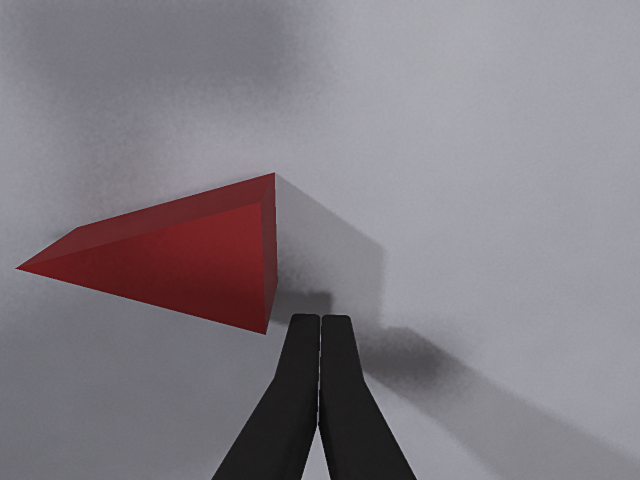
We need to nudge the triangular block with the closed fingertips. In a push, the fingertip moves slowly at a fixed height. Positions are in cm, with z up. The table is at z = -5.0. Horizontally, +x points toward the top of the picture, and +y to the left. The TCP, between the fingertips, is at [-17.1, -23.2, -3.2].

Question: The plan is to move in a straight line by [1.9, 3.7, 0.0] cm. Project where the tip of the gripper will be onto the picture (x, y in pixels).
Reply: [181, 278]

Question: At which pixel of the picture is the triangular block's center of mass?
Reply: [196, 247]

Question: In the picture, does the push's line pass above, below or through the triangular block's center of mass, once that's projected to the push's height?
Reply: Below it

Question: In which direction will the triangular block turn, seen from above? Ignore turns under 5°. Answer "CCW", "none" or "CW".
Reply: CW

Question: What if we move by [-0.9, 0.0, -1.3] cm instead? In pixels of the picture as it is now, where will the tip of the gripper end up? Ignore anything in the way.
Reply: [321, 340]

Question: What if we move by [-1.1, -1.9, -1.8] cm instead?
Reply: [378, 337]
